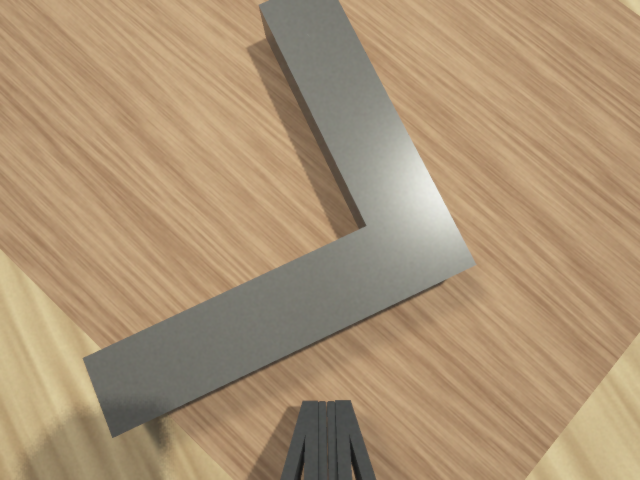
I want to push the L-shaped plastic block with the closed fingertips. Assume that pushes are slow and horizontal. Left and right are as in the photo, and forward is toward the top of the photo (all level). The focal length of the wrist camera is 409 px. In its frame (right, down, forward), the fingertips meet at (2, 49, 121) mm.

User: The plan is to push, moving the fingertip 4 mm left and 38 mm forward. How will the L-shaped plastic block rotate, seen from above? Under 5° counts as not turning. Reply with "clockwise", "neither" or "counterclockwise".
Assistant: neither

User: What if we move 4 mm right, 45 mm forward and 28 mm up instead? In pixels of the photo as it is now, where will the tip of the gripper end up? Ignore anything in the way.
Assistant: (343, 243)

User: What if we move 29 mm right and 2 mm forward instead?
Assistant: (425, 400)
